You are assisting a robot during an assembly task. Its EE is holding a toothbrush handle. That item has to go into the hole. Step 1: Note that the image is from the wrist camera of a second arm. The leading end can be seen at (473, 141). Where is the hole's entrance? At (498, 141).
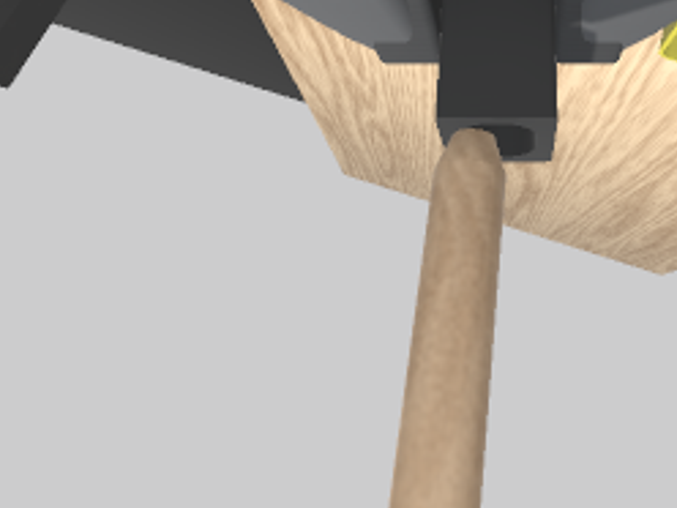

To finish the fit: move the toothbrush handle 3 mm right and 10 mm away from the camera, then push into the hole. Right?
No. Swing the toothbrush handle's rear end 3.9 degrees right and 4.8 degrees away from the camera, pivoting on its leading end. Twist it 3.8 degrees counterclockwise, as seen from its rear end. Then make that move, and push it straight in.
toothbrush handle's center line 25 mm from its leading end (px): (443, 429)
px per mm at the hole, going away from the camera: 2.6
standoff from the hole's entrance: 3 mm
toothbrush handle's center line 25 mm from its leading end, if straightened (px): (464, 429)
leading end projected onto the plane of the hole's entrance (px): (474, 111)
